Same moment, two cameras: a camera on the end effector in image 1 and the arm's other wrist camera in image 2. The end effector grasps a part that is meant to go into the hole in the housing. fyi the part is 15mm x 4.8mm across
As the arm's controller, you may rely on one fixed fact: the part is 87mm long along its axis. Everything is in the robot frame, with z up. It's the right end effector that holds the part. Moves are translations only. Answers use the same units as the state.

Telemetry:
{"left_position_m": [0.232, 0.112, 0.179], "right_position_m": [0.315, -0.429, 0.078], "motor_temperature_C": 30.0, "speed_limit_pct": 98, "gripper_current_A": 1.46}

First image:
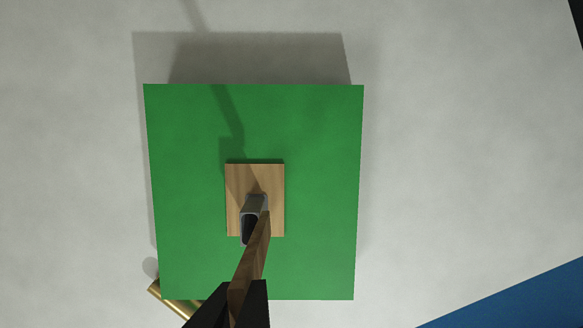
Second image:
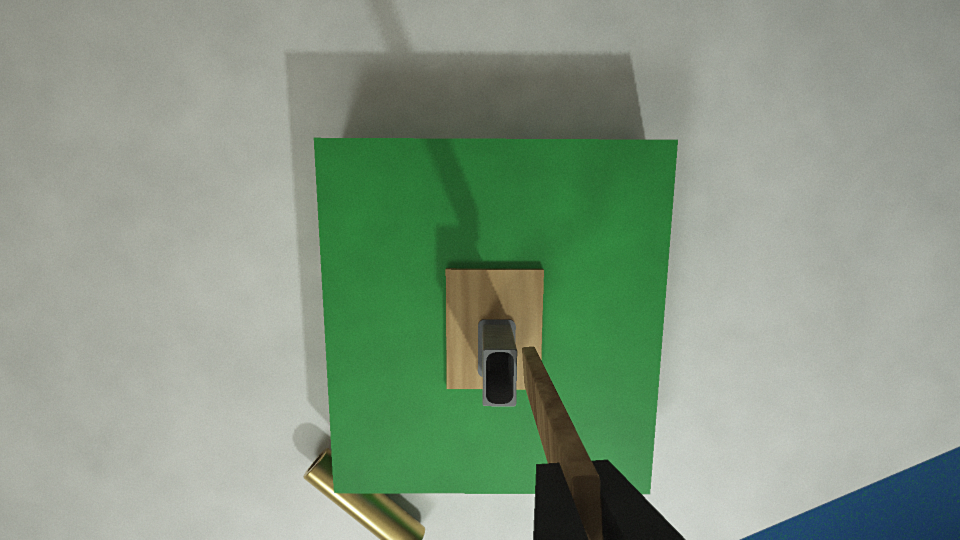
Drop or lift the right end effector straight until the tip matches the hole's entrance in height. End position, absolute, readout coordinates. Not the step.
[0.315, -0.429, 0.074]
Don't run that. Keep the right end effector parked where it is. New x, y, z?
[0.315, -0.429, 0.078]
